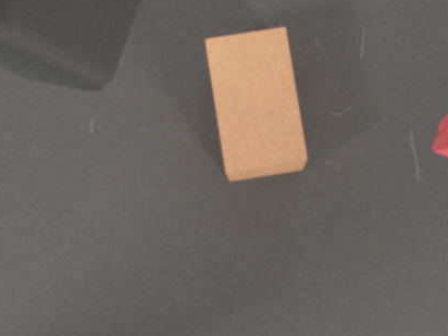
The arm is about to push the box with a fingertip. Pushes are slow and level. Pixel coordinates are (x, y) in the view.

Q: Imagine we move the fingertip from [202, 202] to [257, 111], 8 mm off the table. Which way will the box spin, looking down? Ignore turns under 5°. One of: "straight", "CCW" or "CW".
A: CCW
